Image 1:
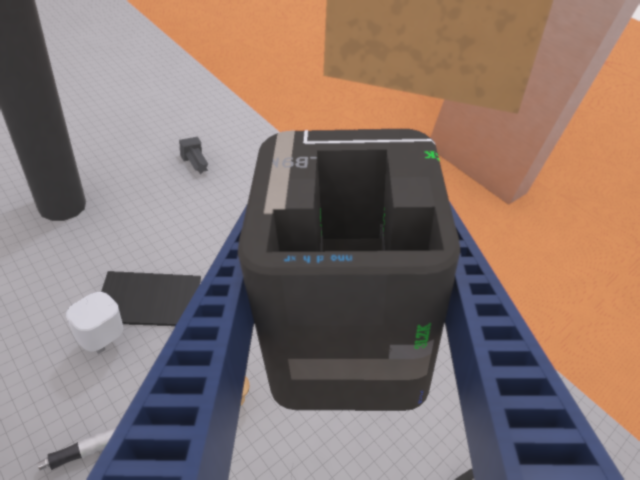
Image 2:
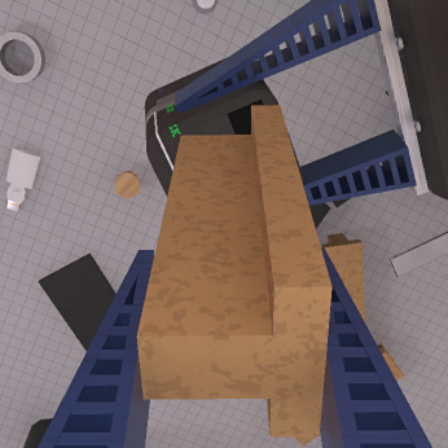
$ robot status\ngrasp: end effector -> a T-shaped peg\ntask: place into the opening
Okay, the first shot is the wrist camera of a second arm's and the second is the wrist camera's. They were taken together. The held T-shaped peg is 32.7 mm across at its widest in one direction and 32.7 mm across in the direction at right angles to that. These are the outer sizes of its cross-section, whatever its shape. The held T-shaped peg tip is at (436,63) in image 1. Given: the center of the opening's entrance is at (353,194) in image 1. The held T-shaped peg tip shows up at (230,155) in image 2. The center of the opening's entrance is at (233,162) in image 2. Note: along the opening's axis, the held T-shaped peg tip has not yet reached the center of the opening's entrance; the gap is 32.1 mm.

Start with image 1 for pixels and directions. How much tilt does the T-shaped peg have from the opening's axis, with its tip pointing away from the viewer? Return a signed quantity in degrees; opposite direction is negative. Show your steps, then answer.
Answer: Tip at (436,63)
10 mm back along its center line: (447,6)
If it were straight, that would be at (443,7)
The difference has a component of 2.2 px away from the viewer
At about 2.09 px/mm, that's 2.2 / 2.09 = 1.1 mm
Its back end leans asin(1.1 / 10) = 6° that way, so its tip points toward the viewer
=> -6
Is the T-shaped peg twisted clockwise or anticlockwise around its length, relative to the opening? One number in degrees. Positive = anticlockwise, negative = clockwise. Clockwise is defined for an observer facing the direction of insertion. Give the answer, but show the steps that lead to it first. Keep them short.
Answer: Across its tip, its midline runs from (354,48) to (526,79)
Matched to the opening, that would run from (349,58) to (522,68)
So it's rolled about 21° clockwise
=> -21
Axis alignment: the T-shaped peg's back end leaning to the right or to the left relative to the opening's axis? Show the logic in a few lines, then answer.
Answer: Tip at (436,63)
10 mm back along its center line: (447,6)
If it were straight, that would be at (443,7)
The difference has a component of 4.2 px to the right
At about 5.83 px/mm, that's 4.2 / 5.83 = 0.7 mm
Its back end leans asin(0.7 / 10) = 4° that way, so its tip points to the left
=> Right
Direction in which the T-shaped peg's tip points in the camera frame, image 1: [-0.04, 0.78, 0.63]
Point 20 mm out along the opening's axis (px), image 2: (240,182)
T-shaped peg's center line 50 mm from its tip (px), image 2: (230,213)
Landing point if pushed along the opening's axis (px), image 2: (219,125)
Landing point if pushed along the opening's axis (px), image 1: (419,195)
